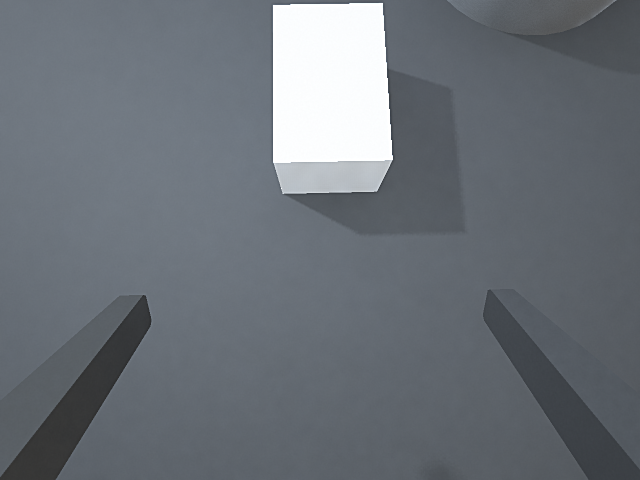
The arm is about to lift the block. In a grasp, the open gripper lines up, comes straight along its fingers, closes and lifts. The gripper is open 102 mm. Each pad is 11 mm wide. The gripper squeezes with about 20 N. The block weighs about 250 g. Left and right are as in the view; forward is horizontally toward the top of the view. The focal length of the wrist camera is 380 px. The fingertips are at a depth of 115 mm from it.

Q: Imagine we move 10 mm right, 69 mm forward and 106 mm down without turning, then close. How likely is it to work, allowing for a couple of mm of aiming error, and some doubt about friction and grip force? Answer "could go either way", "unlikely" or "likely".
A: could go either way
